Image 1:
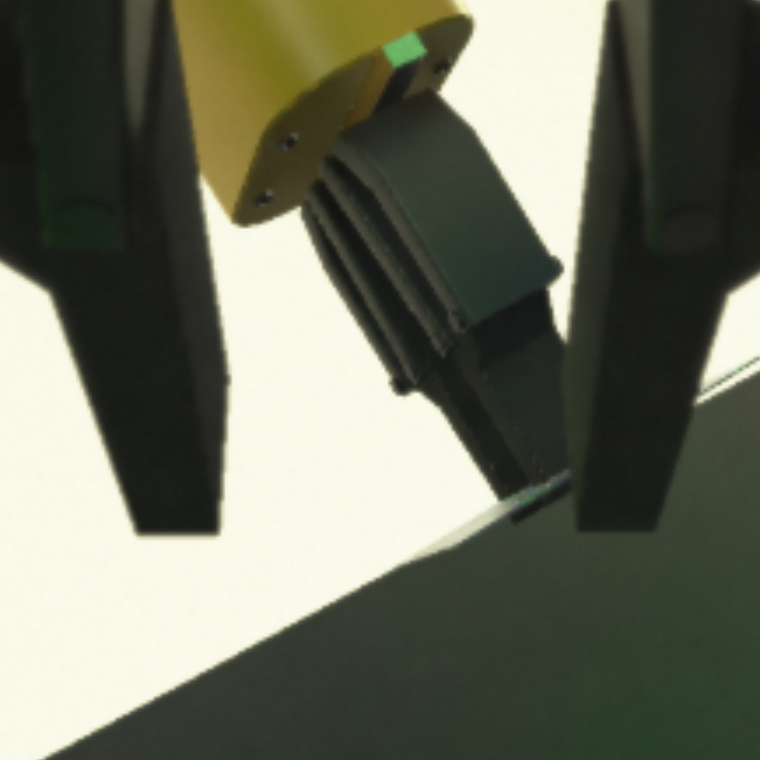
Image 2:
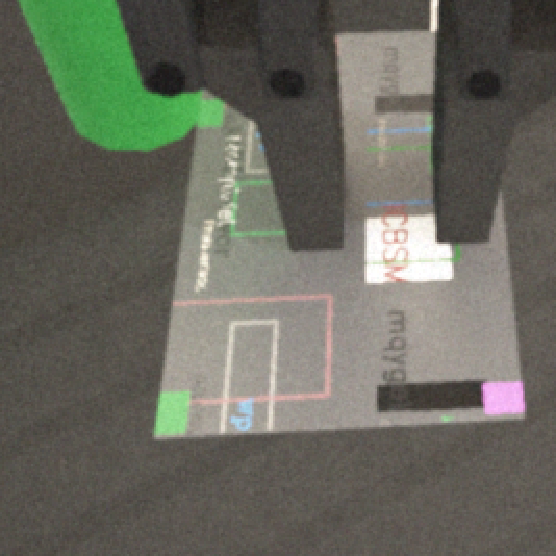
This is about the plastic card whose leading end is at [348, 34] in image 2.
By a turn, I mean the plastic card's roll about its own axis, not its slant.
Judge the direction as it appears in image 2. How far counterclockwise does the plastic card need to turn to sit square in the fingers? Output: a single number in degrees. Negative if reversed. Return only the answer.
-3

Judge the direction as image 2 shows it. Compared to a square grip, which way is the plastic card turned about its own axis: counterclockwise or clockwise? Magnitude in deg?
counterclockwise, 3°
